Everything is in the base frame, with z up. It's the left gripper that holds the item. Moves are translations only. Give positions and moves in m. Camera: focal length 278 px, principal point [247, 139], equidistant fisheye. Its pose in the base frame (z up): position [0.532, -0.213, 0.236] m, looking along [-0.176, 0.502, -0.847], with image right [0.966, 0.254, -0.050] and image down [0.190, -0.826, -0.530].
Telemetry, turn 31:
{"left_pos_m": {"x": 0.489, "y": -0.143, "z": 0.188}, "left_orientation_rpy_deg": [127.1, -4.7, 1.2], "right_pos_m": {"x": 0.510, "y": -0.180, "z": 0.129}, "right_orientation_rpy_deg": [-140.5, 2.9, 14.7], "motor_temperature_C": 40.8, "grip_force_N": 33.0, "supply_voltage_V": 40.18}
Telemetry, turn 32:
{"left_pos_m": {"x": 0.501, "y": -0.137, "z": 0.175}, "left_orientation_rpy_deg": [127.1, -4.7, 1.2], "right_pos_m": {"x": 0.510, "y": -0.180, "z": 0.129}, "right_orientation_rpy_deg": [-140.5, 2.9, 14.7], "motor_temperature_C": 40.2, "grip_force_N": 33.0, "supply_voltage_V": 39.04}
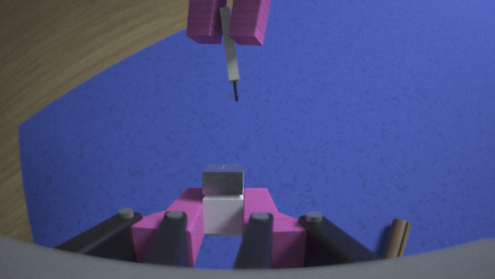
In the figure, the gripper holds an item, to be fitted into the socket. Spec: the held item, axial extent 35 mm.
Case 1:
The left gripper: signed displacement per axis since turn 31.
{"x": 0.012, "y": 0.006, "z": -0.013}
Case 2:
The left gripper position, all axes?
{"x": 0.501, "y": -0.137, "z": 0.175}
